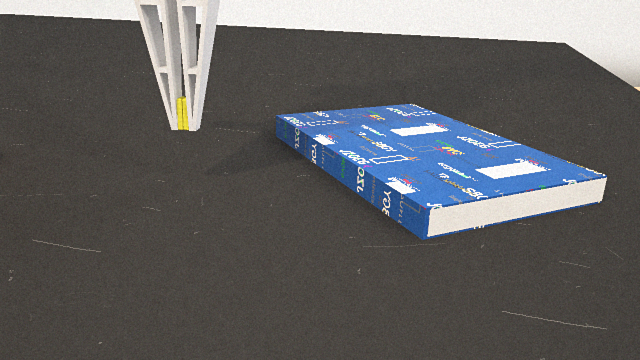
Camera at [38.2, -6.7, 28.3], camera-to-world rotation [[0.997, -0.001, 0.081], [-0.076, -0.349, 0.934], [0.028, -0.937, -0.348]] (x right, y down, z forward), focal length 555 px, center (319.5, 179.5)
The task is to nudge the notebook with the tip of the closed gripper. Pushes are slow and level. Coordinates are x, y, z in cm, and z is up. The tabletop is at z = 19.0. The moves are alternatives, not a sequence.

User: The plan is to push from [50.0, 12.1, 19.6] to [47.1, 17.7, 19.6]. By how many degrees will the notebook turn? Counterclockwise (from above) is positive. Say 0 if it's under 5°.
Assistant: 0

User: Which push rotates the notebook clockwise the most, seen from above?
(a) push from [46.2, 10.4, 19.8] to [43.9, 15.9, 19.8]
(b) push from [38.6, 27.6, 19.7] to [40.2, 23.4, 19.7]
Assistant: (a)

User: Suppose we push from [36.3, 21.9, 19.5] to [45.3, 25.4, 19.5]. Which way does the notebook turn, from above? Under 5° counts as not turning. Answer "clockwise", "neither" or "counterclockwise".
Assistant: clockwise

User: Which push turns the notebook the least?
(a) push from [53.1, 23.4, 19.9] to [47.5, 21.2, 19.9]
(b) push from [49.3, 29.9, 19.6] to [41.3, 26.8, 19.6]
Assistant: (a)

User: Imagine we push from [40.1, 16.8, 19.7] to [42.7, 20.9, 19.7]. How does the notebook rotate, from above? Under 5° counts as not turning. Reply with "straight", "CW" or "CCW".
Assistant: CW

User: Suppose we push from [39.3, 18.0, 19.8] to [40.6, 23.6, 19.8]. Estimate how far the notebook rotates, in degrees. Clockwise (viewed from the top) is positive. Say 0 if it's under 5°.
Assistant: 13

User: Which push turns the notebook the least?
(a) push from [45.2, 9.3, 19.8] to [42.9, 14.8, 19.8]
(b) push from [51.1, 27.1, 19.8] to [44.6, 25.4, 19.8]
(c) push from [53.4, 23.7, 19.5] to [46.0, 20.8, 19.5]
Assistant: (c)

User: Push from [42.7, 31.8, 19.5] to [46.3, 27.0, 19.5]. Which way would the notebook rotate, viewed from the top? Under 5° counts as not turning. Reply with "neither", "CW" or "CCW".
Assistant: CW
